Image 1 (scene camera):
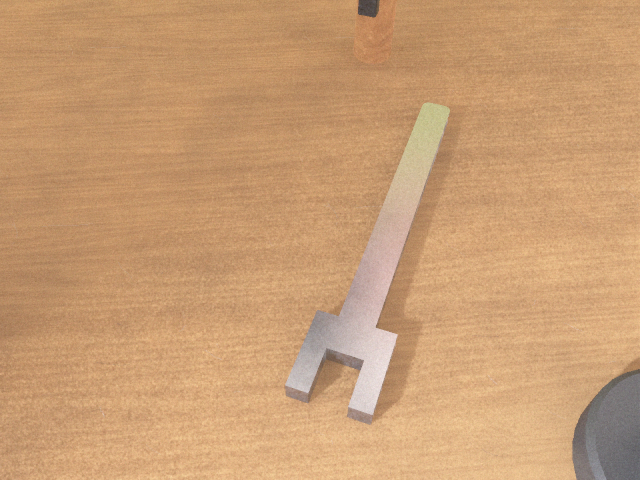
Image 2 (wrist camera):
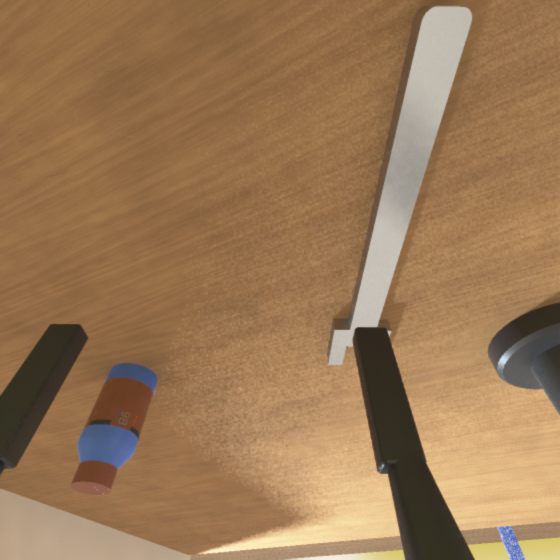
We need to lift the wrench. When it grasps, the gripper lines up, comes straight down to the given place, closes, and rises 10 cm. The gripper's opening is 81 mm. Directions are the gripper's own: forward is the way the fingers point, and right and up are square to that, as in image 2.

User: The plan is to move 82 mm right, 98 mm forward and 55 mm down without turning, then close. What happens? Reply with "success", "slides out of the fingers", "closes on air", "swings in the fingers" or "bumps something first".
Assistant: closes on air

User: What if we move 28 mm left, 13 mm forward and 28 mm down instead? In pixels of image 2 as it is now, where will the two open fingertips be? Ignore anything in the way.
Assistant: (56, 351) and (264, 353)

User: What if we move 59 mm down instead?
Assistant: (138, 423) and (332, 425)

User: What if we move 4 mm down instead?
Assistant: (90, 338) and (351, 341)

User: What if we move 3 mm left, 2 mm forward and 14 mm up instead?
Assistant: (60, 292) and (349, 295)

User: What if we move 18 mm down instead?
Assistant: (105, 366) and (344, 369)

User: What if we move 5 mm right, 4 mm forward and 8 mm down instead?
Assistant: (116, 336) and (363, 339)

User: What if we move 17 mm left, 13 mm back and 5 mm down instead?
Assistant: (11, 377) and (295, 380)
